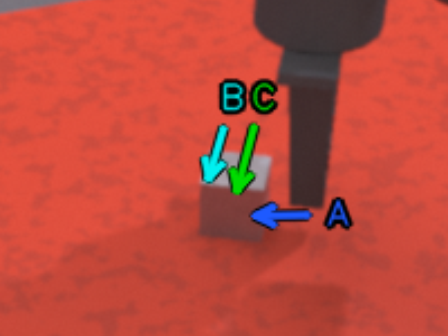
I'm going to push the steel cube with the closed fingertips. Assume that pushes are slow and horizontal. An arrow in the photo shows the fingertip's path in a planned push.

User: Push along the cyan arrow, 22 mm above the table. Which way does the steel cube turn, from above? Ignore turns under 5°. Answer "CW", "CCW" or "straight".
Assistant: CCW
